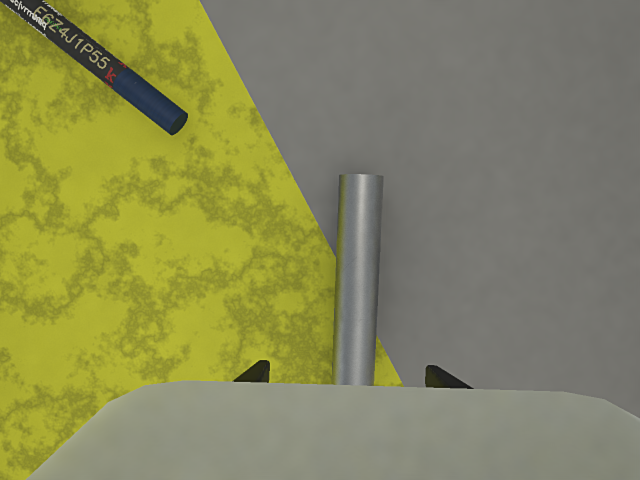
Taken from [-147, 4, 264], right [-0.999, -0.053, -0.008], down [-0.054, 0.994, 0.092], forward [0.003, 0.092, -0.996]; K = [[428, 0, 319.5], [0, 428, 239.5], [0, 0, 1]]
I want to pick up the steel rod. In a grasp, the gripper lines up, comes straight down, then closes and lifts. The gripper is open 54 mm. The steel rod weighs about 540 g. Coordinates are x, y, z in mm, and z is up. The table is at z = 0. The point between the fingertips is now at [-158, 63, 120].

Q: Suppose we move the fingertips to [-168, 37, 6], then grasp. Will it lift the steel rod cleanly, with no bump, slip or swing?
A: Yes

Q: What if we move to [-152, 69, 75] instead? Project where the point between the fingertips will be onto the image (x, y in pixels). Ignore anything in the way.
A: [326, 345]

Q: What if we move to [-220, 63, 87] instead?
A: [489, 349]
